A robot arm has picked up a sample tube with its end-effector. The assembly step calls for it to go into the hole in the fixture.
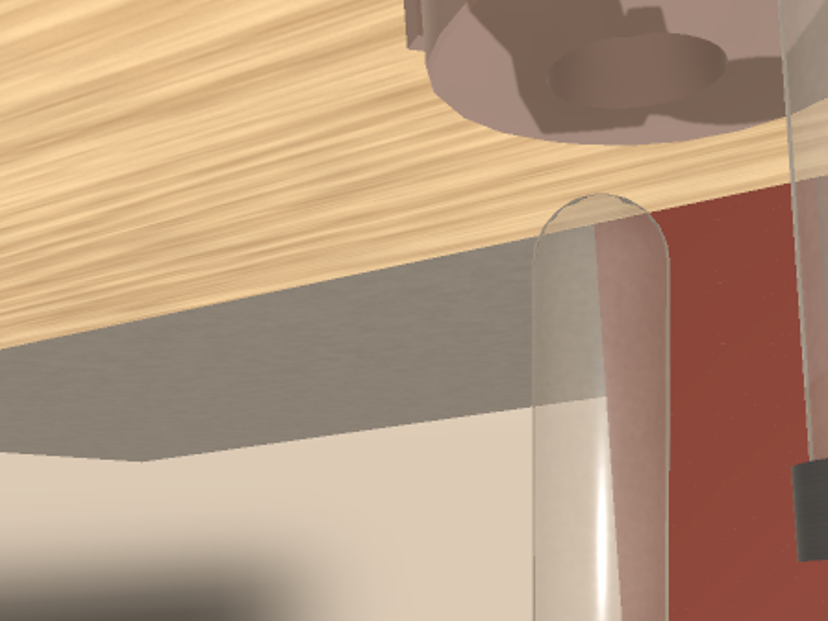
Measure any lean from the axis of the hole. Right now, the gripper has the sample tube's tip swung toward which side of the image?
Right
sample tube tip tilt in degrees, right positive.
4.2
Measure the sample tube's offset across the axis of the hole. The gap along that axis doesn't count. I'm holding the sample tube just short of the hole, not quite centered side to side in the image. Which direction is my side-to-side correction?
Rightward.
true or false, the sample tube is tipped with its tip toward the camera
true
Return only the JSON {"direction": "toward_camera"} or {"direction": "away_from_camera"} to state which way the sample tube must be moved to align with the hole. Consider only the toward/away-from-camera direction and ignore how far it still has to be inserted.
{"direction": "toward_camera"}
